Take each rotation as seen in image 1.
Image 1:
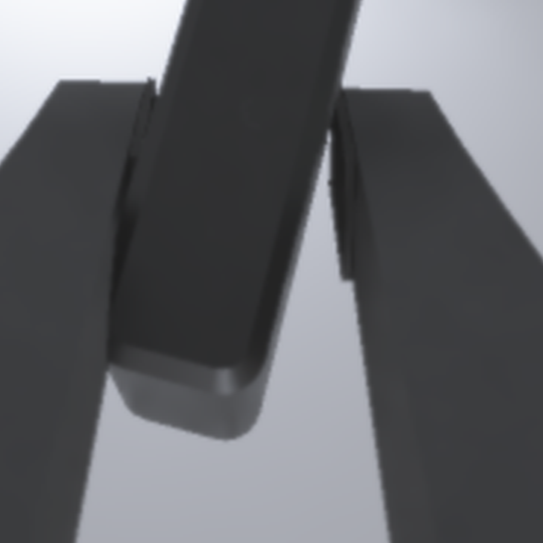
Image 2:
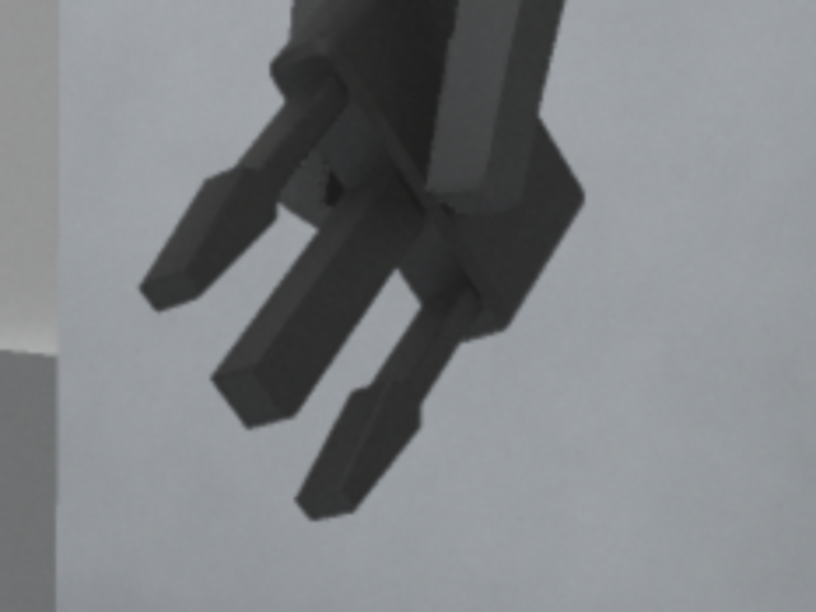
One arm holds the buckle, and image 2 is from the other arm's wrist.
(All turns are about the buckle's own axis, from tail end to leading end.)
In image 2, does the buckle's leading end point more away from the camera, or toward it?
toward

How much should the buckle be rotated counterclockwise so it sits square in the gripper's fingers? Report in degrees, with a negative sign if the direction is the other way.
13.2

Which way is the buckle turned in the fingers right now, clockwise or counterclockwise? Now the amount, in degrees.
clockwise, 13.2 degrees
